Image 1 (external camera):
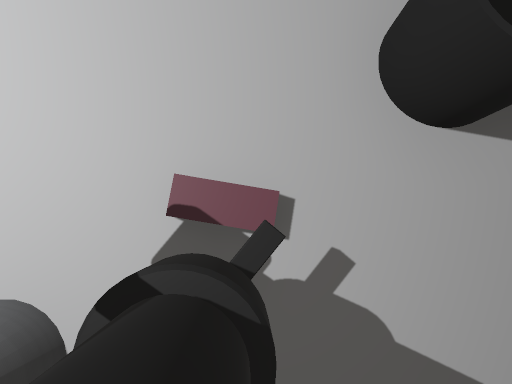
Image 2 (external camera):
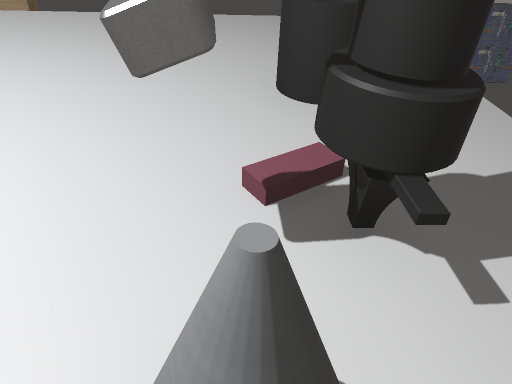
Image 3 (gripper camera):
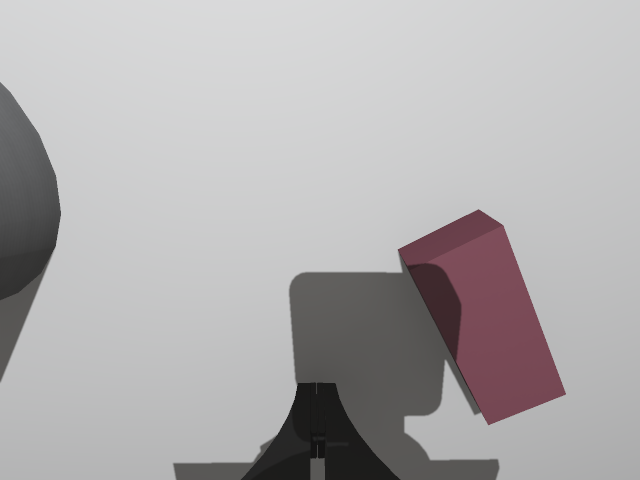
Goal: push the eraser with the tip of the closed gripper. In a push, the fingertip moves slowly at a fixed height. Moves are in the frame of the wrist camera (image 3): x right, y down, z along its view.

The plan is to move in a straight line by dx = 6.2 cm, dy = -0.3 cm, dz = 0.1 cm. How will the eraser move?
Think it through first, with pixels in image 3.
The push goes from (316, 394) to (515, 383).
In image 3, it goes mostly right.
The center of mass is at (483, 323).
The push's line passes below the center of mass.
Pushing right, below the center of mass, turns it counterclockwise.
Answer: It slides, and turns counterclockwise by about 30° (seen from above).
